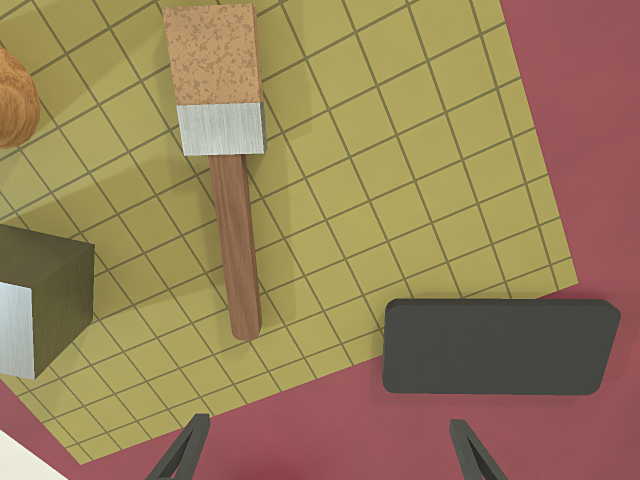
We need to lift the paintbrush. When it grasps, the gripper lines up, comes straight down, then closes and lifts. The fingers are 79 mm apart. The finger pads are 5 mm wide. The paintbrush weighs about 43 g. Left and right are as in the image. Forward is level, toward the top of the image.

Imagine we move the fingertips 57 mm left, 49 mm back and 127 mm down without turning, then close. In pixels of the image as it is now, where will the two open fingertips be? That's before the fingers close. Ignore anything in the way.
[185, 326] and [303, 328]

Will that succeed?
Yes
